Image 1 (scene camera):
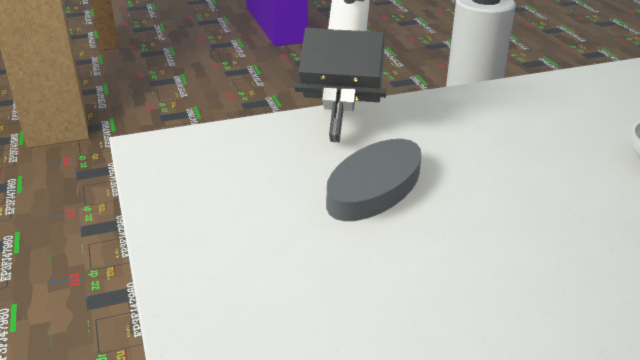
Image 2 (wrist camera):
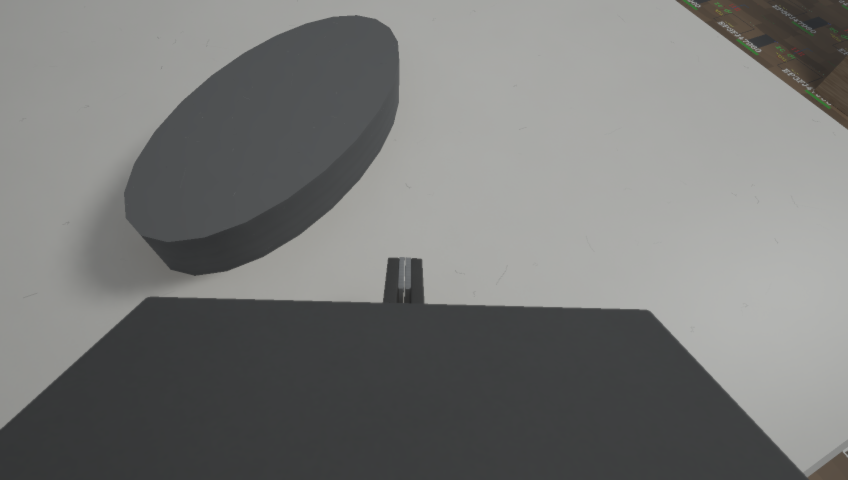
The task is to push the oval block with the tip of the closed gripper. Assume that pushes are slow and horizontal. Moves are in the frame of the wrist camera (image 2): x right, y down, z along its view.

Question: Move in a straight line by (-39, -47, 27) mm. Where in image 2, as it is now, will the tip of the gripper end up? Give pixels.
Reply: (301, 152)

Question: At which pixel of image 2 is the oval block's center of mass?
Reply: (286, 127)

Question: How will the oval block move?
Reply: It slides along with almost no turn.

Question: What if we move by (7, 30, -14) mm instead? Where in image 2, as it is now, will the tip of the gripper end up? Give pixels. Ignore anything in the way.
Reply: (427, 396)

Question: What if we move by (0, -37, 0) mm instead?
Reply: (404, 166)
